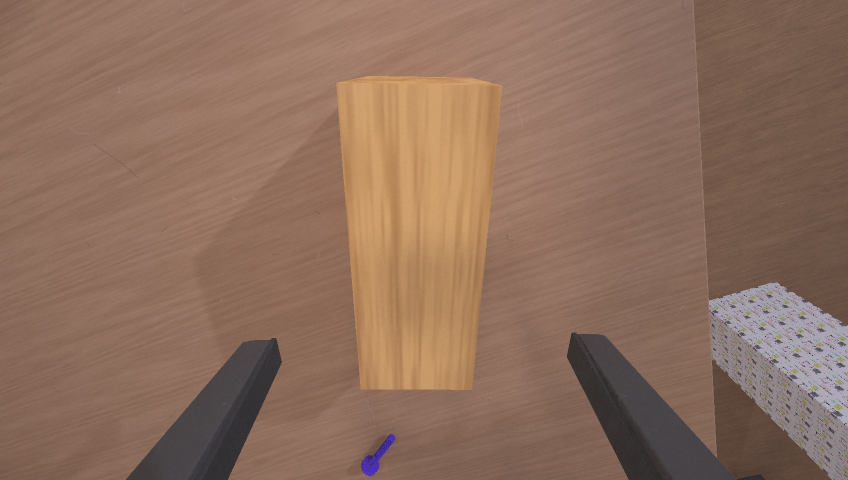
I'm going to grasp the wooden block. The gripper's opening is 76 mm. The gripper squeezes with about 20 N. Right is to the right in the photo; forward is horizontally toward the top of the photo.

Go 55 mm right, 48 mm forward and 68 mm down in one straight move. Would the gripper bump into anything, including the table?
Yes.
